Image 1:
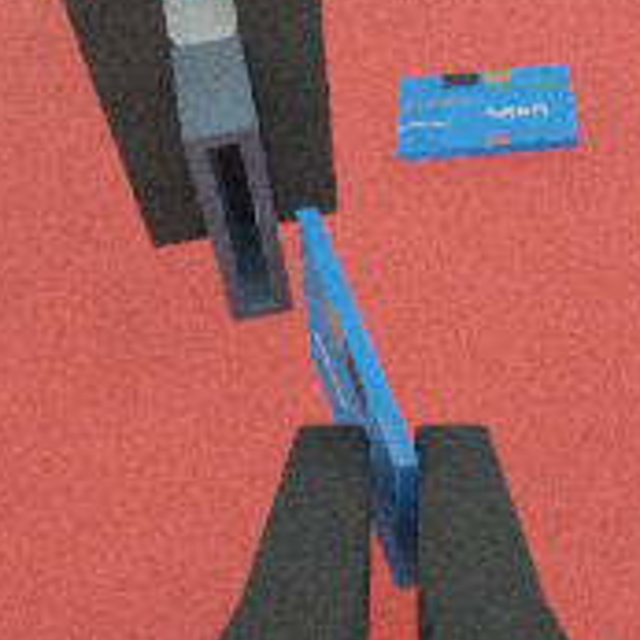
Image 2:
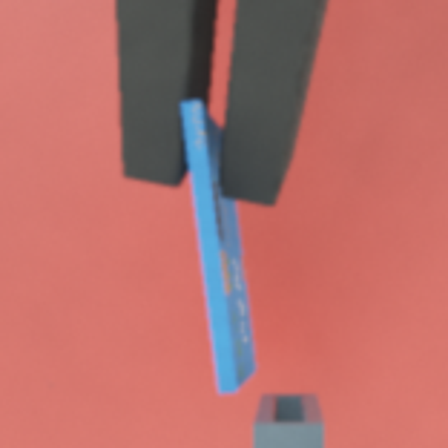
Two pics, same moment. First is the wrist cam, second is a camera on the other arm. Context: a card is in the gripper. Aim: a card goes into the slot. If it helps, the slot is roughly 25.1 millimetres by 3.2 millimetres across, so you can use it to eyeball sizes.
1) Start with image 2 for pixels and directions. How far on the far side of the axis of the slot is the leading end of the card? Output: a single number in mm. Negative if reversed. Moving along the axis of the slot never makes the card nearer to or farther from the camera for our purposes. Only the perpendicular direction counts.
+8.0
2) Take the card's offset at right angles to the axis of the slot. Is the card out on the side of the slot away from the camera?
Yes
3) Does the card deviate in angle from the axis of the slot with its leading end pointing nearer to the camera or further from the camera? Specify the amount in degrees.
0°
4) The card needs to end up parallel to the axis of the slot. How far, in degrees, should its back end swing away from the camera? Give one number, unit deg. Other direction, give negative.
0
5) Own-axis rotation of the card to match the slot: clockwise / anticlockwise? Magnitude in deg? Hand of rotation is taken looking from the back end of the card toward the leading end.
anticlockwise, 3°
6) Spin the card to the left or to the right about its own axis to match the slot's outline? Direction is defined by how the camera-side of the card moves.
right
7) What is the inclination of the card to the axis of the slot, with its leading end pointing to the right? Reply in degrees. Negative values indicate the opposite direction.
+7
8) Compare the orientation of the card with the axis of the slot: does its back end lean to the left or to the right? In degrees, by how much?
left, 7°
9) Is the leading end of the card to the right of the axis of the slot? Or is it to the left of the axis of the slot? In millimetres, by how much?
left, 5.8 mm
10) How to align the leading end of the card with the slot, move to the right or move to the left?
right
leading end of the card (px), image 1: [312, 283]
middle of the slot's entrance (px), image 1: [244, 233]
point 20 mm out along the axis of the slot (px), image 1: [270, 387]
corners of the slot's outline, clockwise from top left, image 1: [207, 151], [240, 145], [275, 303], [247, 308]
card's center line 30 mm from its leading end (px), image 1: [399, 514]
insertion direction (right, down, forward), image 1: [-0.20, -0.76, 0.61]
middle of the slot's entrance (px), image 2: [289, 406]
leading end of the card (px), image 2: [240, 382]
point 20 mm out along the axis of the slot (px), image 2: [289, 231]
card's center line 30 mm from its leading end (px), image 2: [208, 136]
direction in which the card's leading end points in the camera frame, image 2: [0.12, 0.99, 0.08]
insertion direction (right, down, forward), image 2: [0.00, 1.00, 0.07]
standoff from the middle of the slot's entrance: 2.0 mm
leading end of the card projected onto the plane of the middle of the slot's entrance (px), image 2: [240, 399]
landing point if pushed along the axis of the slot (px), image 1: [309, 269]
